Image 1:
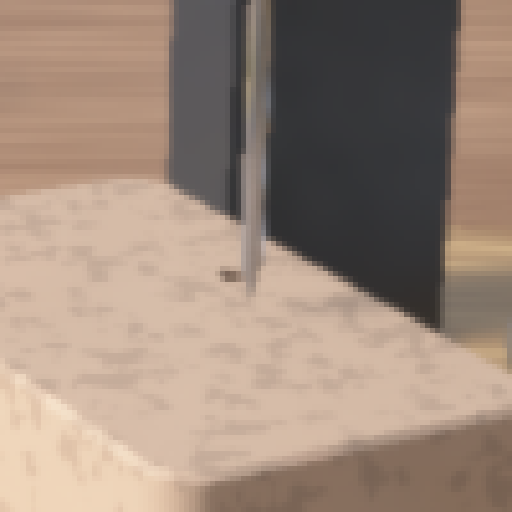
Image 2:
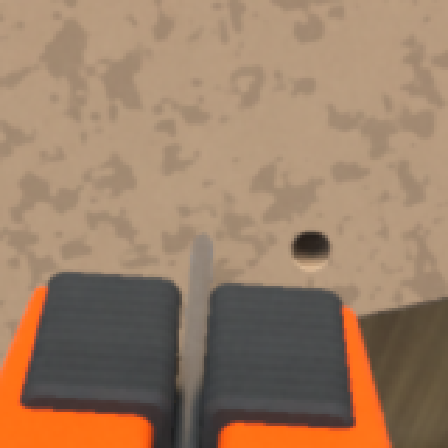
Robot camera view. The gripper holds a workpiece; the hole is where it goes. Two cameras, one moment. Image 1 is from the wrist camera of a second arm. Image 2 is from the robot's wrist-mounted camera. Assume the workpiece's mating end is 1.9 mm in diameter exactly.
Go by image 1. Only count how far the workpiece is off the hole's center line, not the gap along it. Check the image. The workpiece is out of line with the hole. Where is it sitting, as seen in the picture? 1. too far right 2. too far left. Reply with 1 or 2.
1
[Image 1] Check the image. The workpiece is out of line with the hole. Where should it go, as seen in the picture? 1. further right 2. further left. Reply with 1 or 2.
2
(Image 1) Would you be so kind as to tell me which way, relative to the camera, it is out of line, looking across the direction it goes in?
Toward the camera
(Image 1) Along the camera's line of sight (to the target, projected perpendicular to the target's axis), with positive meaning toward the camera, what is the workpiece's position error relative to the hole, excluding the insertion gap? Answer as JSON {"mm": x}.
{"mm": 10.0}
